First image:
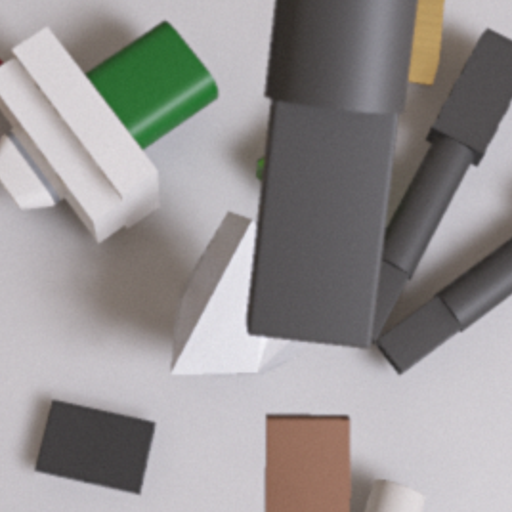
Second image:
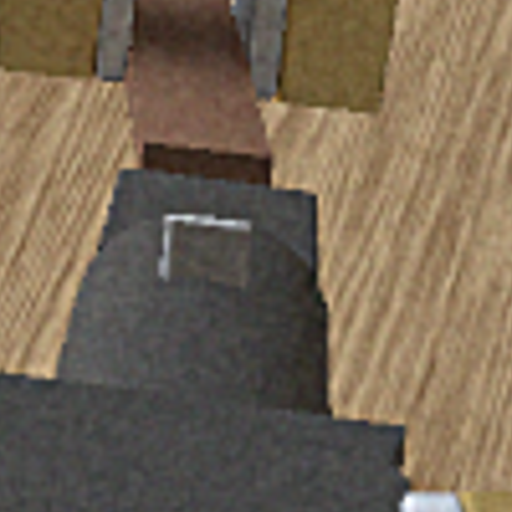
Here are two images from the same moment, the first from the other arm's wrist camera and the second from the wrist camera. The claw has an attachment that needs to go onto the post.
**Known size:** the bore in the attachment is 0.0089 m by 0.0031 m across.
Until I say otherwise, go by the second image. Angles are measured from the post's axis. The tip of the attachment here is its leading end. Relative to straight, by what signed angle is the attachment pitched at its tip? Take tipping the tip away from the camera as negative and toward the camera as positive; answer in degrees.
-7°
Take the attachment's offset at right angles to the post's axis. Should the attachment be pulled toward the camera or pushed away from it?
pulled
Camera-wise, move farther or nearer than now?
Nearer
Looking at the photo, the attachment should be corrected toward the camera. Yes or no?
Yes
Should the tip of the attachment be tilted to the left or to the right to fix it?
The tip should be tilted to the left.
